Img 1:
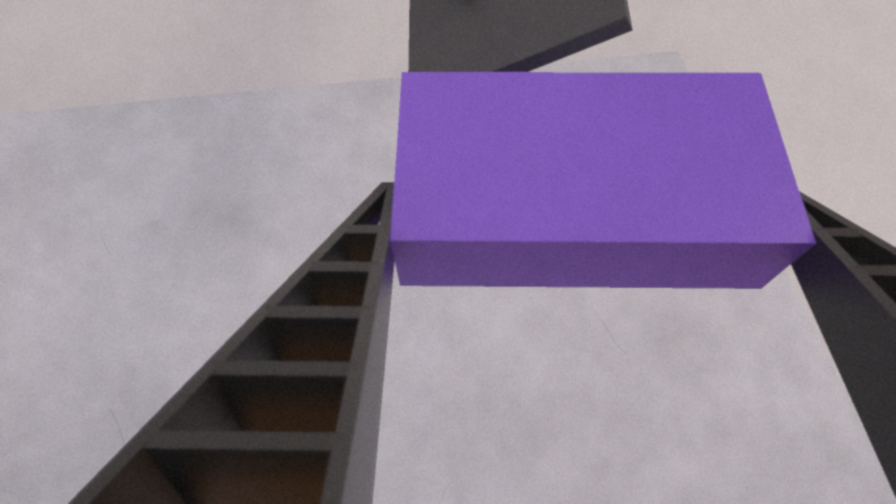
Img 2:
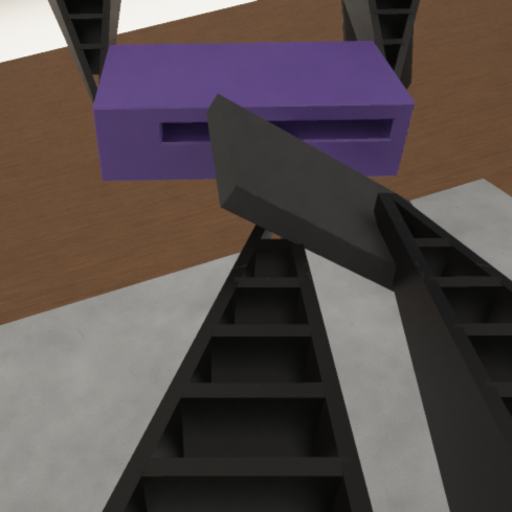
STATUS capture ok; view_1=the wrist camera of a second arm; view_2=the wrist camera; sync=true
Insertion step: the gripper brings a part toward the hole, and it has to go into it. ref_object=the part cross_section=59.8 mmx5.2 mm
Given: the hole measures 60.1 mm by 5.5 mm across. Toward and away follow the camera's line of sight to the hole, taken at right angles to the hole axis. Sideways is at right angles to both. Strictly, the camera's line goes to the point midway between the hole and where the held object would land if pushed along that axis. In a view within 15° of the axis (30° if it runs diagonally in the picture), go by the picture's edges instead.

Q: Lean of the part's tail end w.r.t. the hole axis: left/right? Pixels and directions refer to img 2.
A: Right
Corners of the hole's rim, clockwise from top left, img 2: (161, 123), (394, 120), (389, 139), (162, 143)
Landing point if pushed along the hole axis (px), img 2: (307, 140)
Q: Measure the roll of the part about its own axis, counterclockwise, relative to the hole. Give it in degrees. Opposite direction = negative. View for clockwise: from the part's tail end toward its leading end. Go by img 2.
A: -31
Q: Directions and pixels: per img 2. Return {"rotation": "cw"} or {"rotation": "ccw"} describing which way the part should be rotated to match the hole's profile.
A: {"rotation": "ccw"}
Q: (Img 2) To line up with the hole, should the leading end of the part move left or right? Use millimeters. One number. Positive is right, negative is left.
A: -7.0
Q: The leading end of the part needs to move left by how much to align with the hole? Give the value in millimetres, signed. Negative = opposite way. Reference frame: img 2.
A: 7.0
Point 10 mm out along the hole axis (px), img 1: (545, 63)
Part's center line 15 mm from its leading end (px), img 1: (507, 26)
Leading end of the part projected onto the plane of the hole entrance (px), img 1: (512, 101)
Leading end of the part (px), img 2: (313, 158)
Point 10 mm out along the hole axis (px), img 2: (281, 150)
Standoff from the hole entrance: 9.6 mm
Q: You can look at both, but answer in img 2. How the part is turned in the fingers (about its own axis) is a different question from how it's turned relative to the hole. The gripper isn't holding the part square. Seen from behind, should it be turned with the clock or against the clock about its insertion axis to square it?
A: It should be turned against the clock.
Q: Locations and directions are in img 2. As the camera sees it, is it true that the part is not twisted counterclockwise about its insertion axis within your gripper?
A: Yes
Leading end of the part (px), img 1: (510, 71)
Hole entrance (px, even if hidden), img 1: (547, 93)
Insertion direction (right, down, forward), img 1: [-0.01, 0.89, -0.46]
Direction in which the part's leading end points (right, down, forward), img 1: [0.01, 0.92, -0.39]
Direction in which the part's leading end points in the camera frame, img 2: [-0.04, -0.58, 0.81]
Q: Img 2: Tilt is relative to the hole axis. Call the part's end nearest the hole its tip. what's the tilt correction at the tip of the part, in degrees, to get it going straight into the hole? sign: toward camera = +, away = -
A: +4°
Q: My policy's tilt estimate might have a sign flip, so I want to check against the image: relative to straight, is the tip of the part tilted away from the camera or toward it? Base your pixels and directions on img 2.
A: The tip is tilted away from the camera.
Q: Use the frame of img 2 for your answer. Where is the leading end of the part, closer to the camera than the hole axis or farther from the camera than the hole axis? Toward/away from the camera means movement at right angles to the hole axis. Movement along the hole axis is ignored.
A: Farther
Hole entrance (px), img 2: (276, 131)
